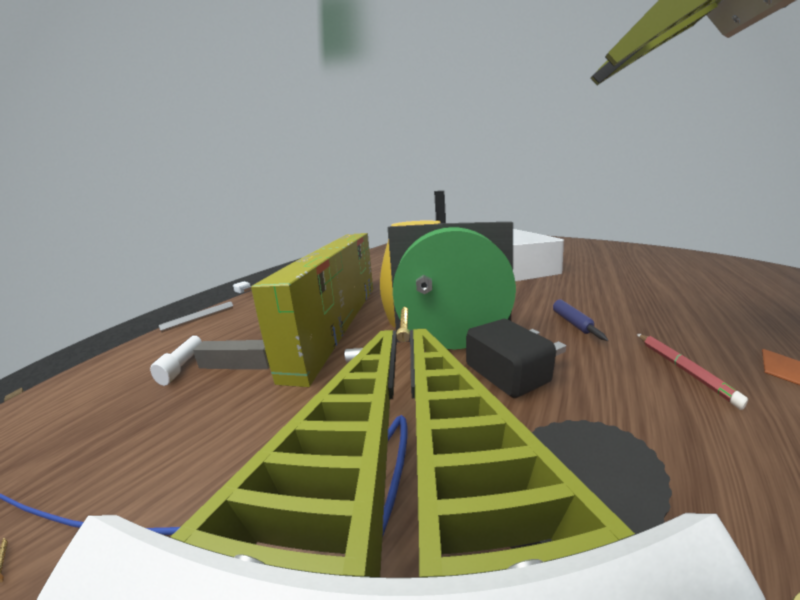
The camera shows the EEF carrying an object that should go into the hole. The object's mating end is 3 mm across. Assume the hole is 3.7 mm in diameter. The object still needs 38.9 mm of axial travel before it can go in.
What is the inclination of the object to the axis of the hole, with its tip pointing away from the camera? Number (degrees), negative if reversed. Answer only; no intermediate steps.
-7

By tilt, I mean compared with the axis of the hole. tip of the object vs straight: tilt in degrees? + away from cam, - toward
-7°

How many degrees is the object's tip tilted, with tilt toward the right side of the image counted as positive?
-3°

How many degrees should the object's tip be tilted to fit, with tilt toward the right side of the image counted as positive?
3°

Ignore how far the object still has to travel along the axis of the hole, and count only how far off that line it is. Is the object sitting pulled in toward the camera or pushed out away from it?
Pushed out away from the camera, 1.2 mm.

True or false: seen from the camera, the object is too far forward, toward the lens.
False

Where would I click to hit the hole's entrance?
[424, 285]

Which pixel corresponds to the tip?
[404, 310]

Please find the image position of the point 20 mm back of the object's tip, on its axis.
[403, 333]

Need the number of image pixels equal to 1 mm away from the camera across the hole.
1.7

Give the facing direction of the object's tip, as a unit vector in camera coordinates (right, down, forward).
[0.04, -0.45, 0.89]

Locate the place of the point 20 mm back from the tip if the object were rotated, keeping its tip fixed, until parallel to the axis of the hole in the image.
[401, 327]

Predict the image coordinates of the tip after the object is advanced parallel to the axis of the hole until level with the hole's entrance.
[410, 285]
